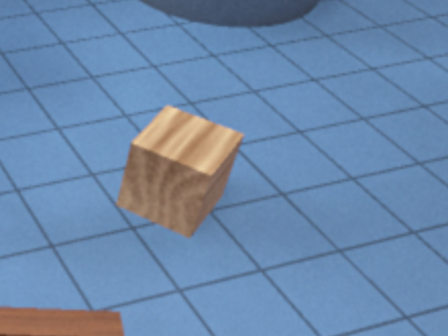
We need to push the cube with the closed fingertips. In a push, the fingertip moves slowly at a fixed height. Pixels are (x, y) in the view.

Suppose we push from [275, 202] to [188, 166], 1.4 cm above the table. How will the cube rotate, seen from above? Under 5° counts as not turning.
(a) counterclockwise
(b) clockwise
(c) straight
a
